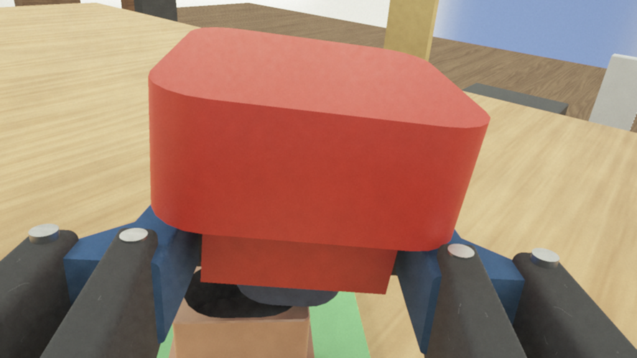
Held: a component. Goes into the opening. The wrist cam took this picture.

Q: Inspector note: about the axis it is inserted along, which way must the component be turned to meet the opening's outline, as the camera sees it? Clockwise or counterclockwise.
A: counterclockwise
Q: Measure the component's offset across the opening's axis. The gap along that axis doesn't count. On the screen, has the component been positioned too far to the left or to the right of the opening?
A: It has been positioned too far to the right.
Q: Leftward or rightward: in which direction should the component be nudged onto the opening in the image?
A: Leftward
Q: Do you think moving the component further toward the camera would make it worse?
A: Yes
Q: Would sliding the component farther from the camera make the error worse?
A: No
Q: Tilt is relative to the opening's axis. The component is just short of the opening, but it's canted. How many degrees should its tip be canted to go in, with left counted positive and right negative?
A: -4°
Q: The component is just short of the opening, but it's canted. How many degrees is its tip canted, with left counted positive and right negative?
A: +4°
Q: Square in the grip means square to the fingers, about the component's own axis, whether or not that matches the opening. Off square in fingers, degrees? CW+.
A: -3°
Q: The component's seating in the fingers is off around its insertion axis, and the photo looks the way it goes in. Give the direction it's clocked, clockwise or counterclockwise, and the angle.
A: counterclockwise, 3°
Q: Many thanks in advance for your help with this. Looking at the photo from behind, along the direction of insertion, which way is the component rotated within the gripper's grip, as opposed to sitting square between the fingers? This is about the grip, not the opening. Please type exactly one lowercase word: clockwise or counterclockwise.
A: counterclockwise
